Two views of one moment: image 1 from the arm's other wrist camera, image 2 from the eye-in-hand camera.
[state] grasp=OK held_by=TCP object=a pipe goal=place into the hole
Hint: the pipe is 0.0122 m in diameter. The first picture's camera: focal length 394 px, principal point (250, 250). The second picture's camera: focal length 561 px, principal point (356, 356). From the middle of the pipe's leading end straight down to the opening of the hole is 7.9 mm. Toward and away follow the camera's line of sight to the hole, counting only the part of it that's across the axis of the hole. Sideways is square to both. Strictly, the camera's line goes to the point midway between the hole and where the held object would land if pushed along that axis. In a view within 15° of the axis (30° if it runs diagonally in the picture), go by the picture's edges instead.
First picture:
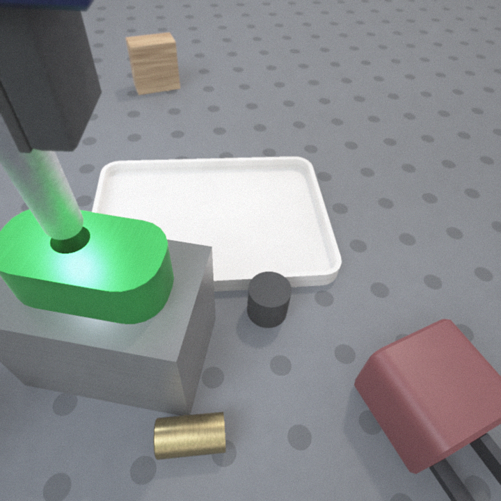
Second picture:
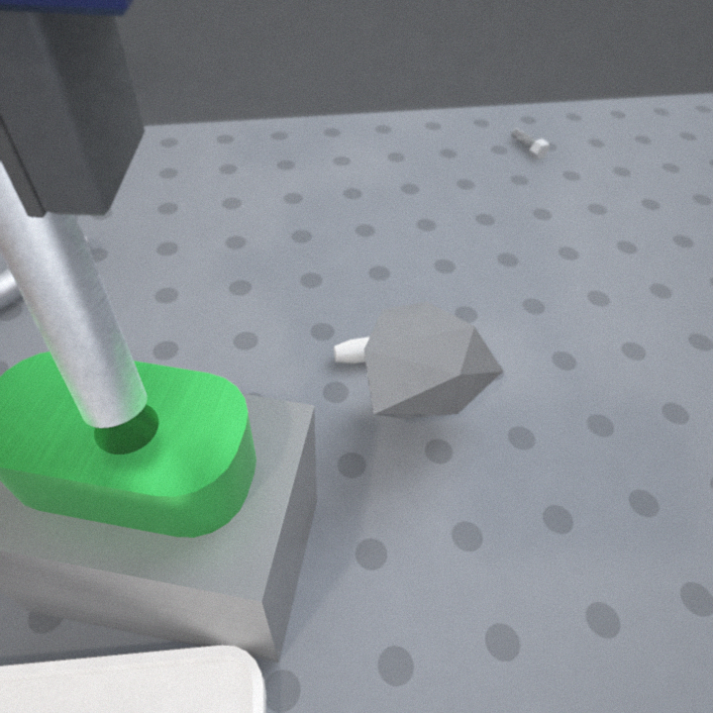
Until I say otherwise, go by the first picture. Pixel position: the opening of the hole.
(70, 239)

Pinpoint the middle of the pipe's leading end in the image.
(63, 222)

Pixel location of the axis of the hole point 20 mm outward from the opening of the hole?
(49, 193)

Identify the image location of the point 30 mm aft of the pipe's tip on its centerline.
(30, 162)

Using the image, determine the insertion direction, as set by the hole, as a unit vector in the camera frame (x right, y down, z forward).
[-0.04, 0.64, 0.77]

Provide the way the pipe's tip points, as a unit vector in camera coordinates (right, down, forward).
[-0.15, 0.44, 0.89]

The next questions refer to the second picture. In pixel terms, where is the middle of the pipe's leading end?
(115, 405)

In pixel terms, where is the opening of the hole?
(126, 427)

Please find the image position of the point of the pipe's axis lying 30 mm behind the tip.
(55, 269)

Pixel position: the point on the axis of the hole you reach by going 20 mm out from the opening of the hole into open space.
(96, 367)

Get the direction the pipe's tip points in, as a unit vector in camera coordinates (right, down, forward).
[0.07, 0.80, 0.60]

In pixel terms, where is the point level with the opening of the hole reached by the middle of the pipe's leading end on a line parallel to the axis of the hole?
(126, 427)

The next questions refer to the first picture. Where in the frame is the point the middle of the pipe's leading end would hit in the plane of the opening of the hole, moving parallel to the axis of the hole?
(70, 239)

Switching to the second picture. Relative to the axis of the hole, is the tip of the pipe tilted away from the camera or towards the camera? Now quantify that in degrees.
towards, 14.7°

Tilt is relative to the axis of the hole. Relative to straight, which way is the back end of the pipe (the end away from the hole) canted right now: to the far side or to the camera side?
Far side

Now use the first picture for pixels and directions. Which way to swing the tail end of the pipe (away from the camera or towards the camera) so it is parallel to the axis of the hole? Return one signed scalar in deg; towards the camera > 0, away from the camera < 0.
-14.7

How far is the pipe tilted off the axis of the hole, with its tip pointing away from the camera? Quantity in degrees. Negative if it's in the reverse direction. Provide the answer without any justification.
14.7
